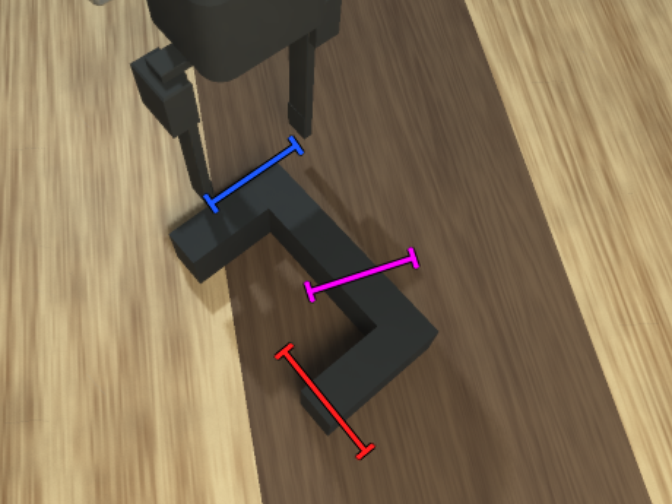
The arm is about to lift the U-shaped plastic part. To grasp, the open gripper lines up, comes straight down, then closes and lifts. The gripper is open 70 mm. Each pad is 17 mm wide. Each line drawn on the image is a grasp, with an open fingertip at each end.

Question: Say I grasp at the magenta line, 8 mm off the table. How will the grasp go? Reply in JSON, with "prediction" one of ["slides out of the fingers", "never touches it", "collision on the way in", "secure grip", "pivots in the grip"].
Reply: {"prediction": "secure grip"}
